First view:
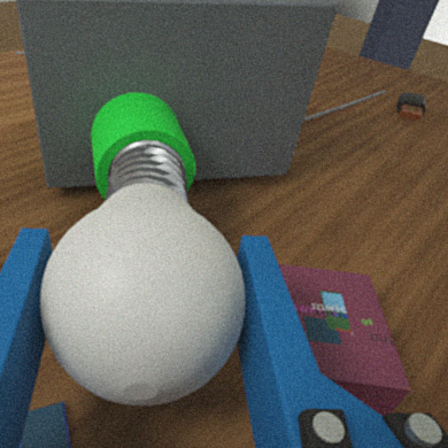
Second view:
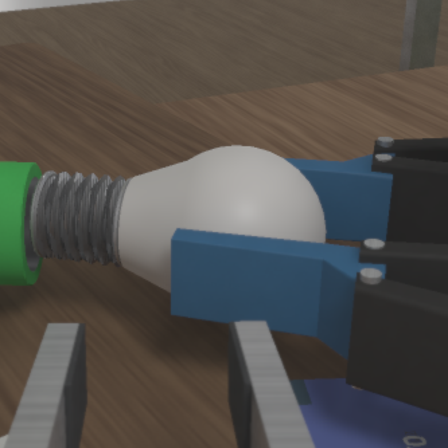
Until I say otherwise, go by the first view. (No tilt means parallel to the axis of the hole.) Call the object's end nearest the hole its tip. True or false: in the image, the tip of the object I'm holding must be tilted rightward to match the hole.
False
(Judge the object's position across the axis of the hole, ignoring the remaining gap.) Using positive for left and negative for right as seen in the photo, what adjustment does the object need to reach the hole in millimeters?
+1 mm
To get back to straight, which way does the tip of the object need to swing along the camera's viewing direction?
Toward the camera
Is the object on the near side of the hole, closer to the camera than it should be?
Yes
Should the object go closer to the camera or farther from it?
Farther
